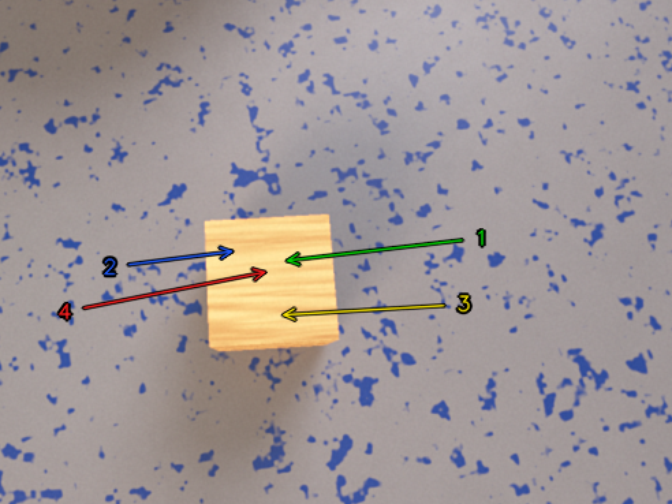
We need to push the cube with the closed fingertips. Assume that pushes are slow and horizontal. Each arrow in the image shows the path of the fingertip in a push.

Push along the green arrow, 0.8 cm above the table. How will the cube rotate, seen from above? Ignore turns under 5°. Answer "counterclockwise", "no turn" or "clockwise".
counterclockwise
